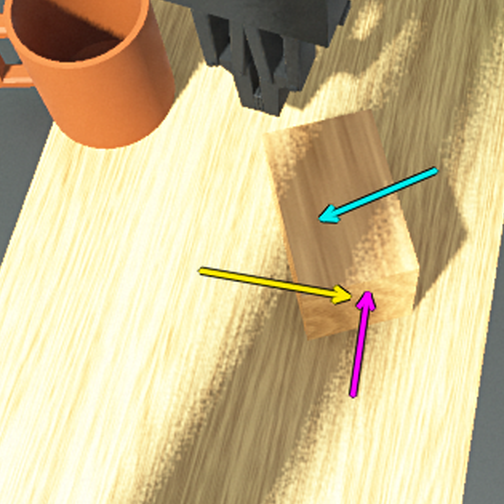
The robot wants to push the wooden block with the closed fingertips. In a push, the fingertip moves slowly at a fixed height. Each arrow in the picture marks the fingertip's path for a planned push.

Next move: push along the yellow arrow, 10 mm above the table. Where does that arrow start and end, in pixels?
From [201, 270] to [347, 296]

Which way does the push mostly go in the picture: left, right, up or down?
right

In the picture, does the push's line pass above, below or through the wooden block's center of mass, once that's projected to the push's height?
Below it

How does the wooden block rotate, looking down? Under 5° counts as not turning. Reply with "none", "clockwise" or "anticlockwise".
anticlockwise
